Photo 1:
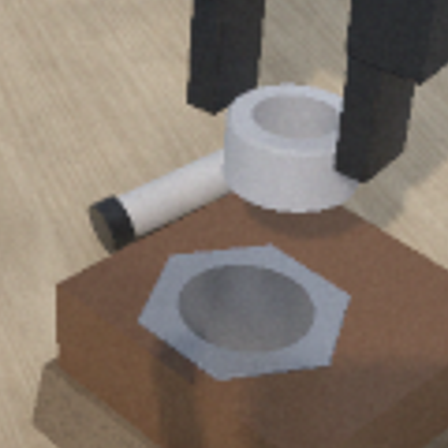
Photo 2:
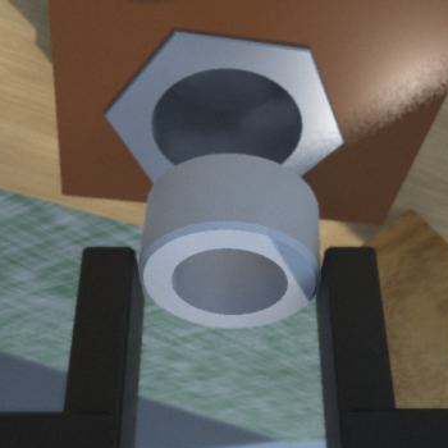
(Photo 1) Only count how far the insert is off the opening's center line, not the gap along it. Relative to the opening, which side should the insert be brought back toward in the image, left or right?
Left

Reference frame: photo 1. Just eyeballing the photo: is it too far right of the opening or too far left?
It's too far right.

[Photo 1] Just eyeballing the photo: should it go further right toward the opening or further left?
It should go further left.

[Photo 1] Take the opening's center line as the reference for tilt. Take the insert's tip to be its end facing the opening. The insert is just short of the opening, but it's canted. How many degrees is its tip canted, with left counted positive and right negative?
-2°

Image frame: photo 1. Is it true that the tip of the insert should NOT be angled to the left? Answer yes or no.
no

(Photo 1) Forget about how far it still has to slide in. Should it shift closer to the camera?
Yes
